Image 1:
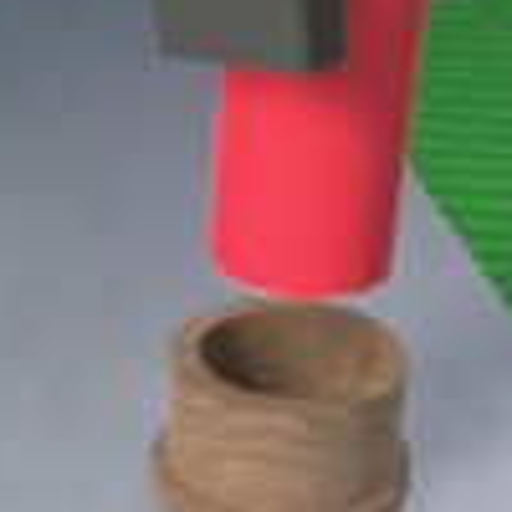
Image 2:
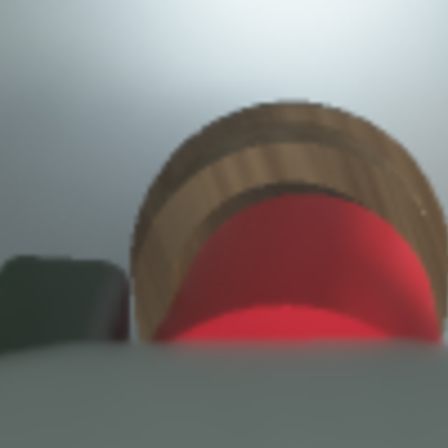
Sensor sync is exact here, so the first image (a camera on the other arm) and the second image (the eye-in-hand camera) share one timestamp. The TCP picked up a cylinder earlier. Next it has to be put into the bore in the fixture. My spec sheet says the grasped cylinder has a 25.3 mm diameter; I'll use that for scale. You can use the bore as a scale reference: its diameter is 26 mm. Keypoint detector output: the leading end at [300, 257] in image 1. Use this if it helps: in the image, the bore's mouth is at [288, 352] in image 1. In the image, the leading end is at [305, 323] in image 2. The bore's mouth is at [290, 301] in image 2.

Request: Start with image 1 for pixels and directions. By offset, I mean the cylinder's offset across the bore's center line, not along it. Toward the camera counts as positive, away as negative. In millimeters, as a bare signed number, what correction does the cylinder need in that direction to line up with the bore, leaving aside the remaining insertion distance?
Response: -2.0
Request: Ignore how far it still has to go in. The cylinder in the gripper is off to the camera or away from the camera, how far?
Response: To the camera, 2.0 mm.
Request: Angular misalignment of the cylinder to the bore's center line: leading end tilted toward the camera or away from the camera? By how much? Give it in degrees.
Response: toward, 2 degrees
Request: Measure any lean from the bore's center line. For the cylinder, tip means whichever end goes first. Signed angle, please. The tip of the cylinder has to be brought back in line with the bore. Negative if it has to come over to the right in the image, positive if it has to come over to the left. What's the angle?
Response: -2°
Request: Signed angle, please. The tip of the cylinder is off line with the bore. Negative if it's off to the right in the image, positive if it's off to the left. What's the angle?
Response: 2°
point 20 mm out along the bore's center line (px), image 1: [297, 222]
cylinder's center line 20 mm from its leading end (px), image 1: [314, 116]
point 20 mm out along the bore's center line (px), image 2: [291, 350]
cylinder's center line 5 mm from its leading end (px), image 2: [304, 335]
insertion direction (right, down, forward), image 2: [0.01, -0.32, 0.95]
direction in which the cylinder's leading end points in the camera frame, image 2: [0.05, -0.31, 0.95]
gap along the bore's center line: 15.8 mm
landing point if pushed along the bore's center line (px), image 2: [304, 287]
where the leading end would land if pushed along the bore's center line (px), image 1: [293, 360]
